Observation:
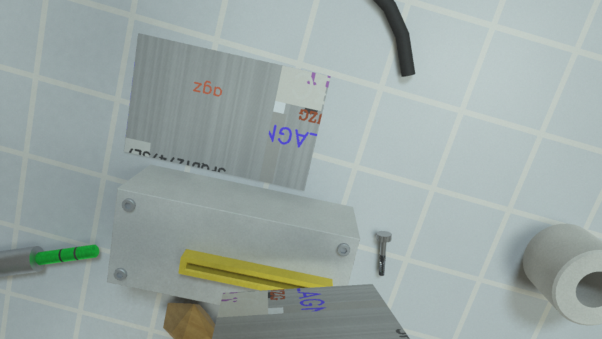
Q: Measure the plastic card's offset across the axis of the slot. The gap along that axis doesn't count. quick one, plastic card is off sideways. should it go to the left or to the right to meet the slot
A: to the left

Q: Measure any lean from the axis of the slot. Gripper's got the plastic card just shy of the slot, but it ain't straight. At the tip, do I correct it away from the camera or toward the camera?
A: Toward

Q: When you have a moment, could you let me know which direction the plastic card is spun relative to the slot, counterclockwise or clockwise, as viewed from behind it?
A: Counterclockwise

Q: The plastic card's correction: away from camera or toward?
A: Away from the camera.

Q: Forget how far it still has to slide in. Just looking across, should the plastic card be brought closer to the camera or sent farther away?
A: farther away

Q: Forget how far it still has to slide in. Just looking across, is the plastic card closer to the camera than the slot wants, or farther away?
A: closer

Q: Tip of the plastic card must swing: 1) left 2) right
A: 2

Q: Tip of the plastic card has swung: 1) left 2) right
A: 1

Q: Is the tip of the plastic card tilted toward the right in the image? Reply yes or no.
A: no
